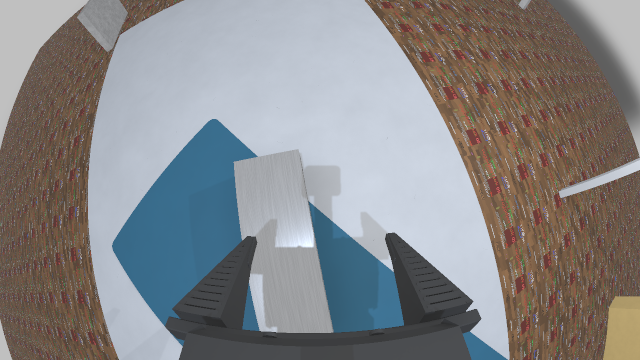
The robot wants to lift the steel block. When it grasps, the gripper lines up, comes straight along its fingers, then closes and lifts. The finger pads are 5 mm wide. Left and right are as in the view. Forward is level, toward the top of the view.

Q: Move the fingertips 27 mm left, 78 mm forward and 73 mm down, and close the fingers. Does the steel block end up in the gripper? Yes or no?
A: No

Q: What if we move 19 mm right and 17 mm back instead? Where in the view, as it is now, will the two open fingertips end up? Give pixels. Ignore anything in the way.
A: (290, 271) and (417, 263)

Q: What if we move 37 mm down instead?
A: (270, 240) and (371, 237)
